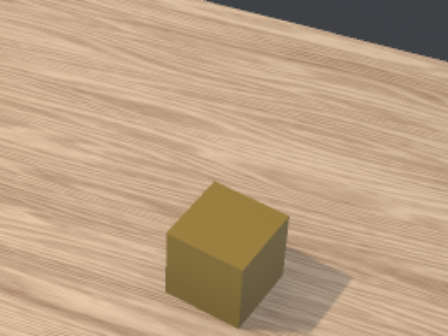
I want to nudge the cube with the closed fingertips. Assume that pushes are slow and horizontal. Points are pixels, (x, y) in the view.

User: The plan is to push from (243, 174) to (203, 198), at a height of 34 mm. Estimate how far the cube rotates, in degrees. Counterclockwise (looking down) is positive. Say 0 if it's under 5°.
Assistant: 28

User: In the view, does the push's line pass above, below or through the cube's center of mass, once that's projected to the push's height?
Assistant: Above it

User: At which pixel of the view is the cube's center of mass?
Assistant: (226, 254)
